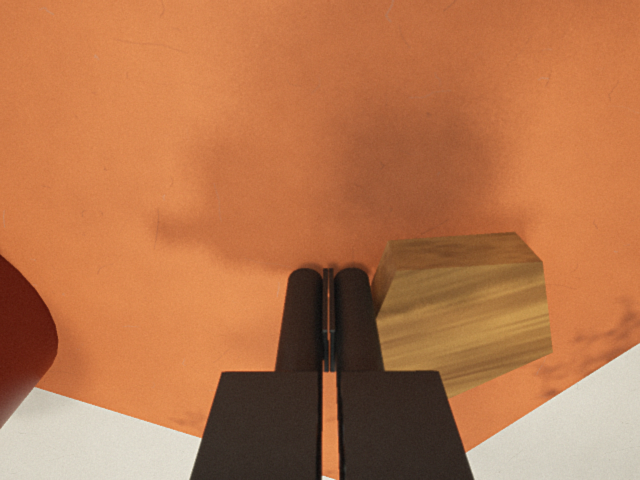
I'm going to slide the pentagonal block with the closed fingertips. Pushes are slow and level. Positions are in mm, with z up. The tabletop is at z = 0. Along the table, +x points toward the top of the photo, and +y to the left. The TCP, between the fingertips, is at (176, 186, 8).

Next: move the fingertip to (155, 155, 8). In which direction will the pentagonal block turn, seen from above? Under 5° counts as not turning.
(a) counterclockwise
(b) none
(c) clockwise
a
